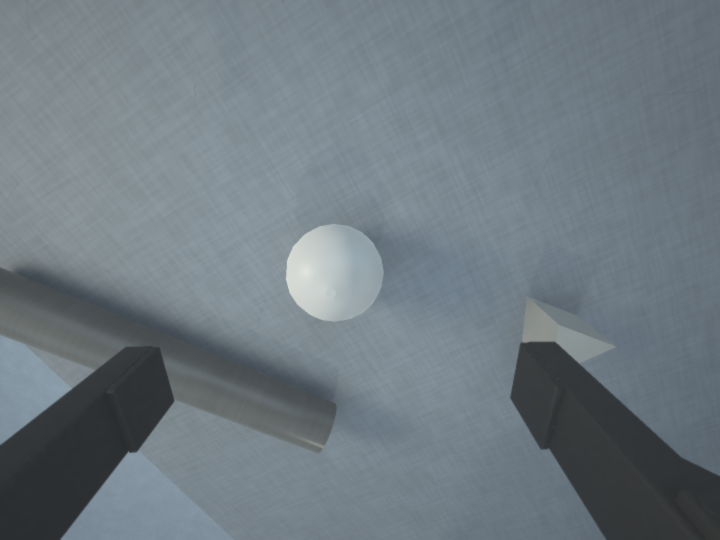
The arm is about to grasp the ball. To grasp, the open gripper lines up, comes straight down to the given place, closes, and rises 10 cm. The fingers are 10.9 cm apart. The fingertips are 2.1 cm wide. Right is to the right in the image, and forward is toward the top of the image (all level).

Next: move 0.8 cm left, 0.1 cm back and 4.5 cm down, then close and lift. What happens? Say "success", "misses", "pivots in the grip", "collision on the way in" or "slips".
misses

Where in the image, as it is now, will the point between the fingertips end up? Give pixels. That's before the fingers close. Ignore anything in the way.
[328, 309]

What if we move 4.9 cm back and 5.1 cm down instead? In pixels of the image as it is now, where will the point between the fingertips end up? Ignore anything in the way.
[348, 385]

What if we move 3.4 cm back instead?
[342, 450]
